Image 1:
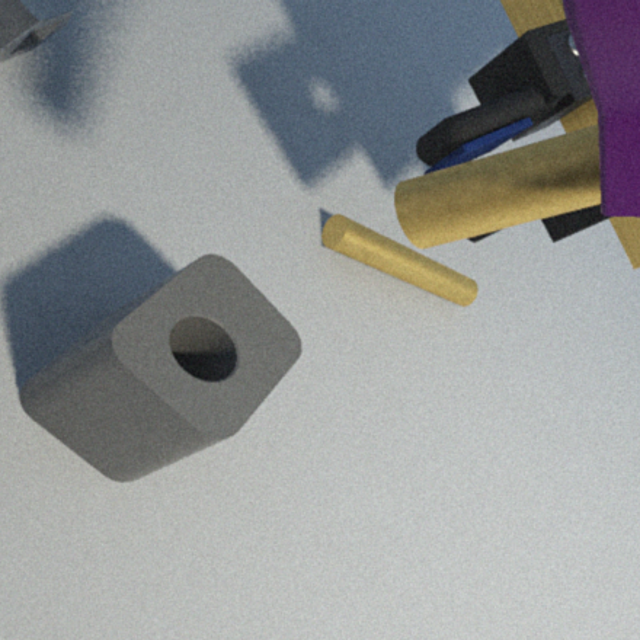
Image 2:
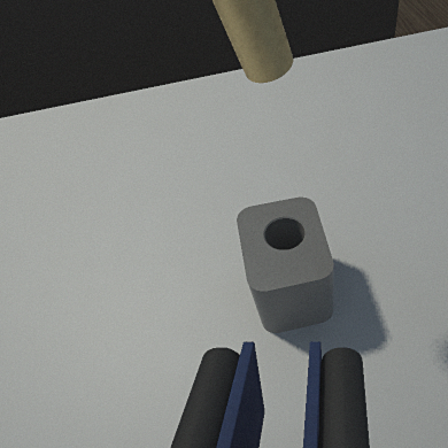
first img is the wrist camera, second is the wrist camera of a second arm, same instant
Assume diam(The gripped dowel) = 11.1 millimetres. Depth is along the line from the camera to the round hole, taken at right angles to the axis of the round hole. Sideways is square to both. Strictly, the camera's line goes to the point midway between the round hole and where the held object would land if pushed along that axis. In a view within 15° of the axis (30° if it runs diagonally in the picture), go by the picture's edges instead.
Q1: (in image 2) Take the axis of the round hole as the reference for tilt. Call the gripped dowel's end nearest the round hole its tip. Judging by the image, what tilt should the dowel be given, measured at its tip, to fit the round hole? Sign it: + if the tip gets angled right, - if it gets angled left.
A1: -12.3°

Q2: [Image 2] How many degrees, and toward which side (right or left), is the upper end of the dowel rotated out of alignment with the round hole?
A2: 12.3° to the left

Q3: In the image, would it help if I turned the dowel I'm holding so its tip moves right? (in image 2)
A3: No

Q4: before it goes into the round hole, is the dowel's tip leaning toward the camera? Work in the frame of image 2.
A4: no

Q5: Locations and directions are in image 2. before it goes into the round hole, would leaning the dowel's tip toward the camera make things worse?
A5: no

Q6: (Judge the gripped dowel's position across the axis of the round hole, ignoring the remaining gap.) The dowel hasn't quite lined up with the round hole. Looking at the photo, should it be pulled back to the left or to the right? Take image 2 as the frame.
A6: It should be pulled back to the left.

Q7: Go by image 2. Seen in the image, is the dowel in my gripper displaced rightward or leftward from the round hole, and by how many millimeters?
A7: Rightward, 2.5 mm
